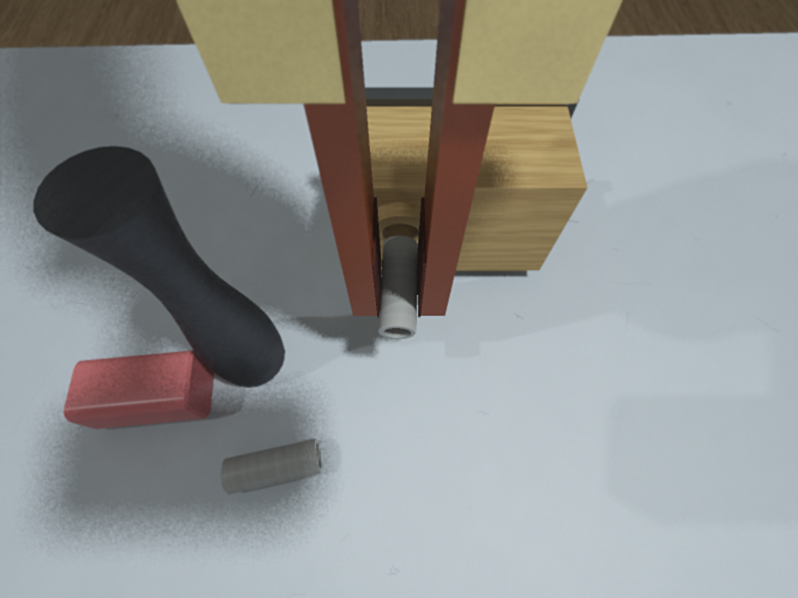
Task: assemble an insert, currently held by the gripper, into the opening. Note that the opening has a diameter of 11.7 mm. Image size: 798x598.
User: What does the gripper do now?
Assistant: It's lined up and straight, so slide it straight in.
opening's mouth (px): (400, 235)
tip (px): (400, 245)
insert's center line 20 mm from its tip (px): (398, 301)
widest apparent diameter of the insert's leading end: 35 px
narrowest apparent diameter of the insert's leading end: 19 px
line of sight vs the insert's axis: 58°
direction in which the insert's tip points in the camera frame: [0.03, -0.91, 0.42]
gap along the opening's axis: 3.9 mm
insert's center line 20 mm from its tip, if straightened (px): (400, 300)
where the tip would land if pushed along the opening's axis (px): (400, 235)
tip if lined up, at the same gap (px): (400, 245)
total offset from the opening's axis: 0.1 mm
